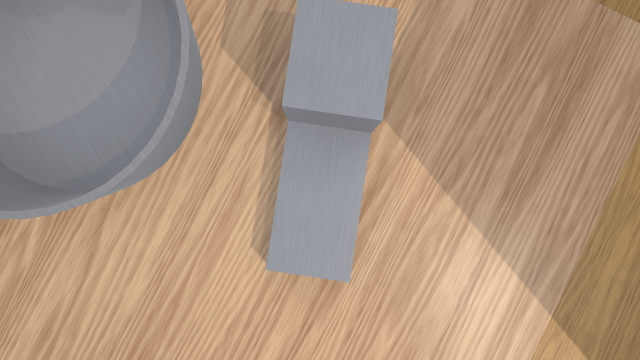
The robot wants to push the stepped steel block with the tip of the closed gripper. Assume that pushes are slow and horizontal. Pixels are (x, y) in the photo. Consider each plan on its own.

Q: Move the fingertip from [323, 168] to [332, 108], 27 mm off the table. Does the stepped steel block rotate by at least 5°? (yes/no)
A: no

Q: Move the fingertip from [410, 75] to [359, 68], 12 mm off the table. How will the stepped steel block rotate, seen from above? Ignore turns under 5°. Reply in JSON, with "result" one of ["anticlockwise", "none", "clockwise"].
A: {"result": "anticlockwise"}

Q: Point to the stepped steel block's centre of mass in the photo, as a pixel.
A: [331, 113]

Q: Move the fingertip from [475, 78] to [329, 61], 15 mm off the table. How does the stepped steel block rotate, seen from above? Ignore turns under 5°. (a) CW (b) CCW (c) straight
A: b

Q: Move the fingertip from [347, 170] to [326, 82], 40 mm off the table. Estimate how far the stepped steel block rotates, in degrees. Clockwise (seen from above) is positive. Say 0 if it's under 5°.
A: 0
